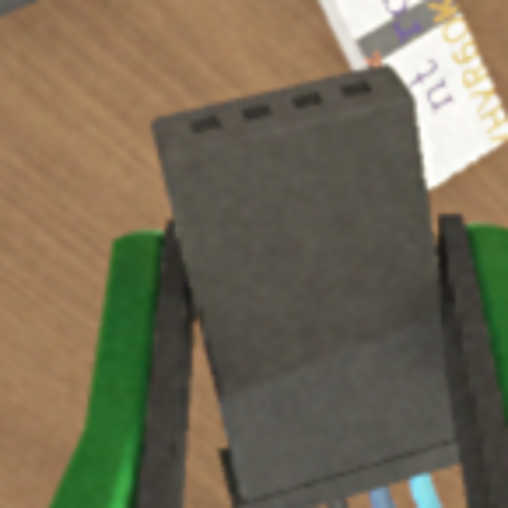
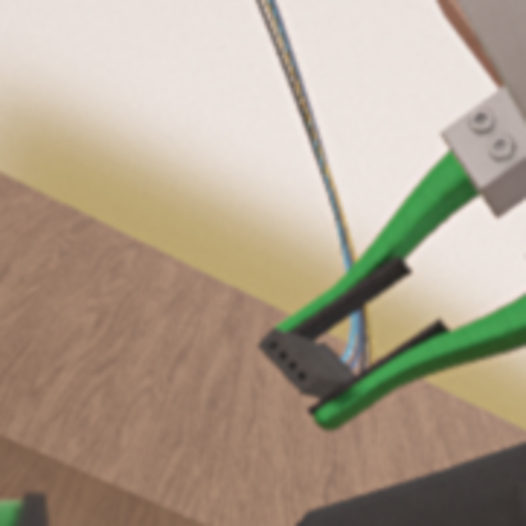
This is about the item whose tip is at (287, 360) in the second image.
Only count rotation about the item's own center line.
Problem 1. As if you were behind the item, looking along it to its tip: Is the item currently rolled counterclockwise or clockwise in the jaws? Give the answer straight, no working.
Clockwise
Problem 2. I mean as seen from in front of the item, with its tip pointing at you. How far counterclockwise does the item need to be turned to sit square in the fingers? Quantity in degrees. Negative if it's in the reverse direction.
-11
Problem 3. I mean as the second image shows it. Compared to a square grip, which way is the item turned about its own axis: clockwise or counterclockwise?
Counterclockwise
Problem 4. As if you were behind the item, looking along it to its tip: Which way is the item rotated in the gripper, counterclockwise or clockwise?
Clockwise
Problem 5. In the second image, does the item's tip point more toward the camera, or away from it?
Toward
